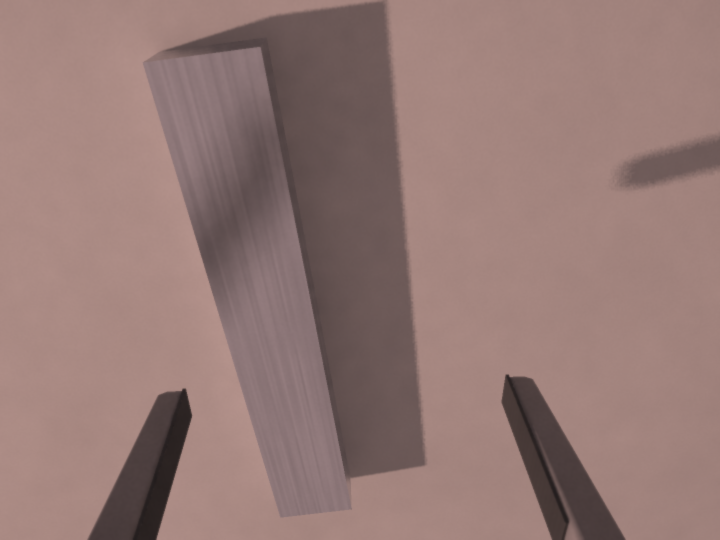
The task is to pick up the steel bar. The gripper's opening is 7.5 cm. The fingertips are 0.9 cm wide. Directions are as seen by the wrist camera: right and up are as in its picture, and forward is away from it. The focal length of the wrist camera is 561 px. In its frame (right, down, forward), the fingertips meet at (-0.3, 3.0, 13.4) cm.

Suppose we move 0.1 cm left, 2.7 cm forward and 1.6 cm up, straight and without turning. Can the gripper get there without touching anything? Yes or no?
Yes

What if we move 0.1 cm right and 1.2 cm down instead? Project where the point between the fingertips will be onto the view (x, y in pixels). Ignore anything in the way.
(352, 446)

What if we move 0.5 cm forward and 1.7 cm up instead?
(348, 323)
